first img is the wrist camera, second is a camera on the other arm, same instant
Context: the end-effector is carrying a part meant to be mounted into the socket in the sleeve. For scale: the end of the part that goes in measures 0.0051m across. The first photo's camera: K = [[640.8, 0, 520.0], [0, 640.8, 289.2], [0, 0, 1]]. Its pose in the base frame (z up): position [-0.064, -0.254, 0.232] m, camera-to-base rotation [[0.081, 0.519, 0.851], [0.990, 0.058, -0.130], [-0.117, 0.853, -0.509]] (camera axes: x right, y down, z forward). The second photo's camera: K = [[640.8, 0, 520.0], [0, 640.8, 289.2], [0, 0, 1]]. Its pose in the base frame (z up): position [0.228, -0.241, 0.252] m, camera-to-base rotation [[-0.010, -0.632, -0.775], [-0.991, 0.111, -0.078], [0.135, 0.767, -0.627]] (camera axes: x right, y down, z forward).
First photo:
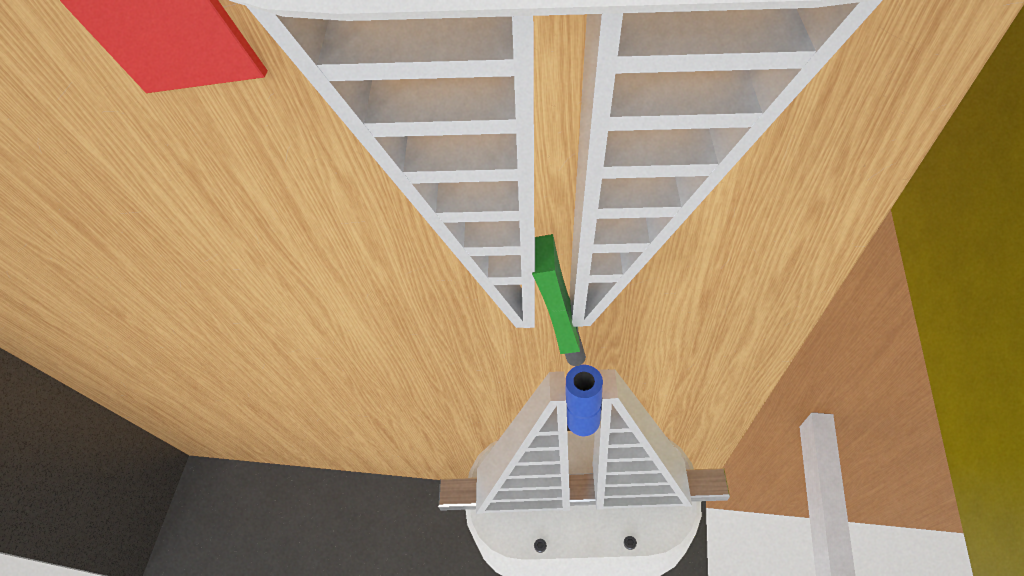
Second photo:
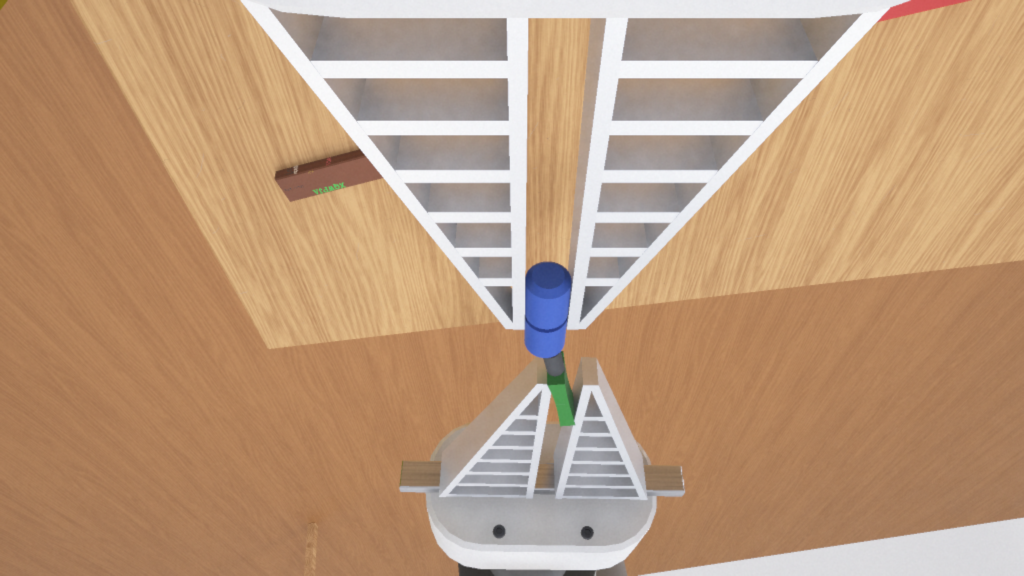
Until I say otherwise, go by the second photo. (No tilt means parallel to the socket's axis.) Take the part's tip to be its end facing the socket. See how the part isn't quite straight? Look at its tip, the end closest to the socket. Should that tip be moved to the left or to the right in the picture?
Right
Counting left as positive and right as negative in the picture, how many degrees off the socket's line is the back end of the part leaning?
-9°
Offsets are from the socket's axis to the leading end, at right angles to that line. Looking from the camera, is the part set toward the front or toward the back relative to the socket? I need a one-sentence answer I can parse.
It is set toward the back.
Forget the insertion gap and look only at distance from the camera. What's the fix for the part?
Move it toward the camera.
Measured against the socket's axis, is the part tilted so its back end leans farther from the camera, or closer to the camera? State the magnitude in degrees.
farther, 3°
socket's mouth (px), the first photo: (584, 381)
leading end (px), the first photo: (576, 358)
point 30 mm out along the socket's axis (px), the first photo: (585, 320)
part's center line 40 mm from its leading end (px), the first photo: (544, 260)
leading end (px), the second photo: (550, 350)
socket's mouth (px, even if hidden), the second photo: (544, 340)
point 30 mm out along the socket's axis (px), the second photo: (541, 393)
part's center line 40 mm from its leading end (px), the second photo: (566, 407)
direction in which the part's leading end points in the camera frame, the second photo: [-0.16, -0.53, -0.83]
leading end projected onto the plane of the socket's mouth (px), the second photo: (552, 332)
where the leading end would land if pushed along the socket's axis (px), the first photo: (576, 374)
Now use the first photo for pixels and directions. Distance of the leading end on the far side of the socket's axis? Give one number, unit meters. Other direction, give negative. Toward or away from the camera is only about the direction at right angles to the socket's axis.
0.002
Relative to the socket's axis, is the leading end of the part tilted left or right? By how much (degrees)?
right, 9°
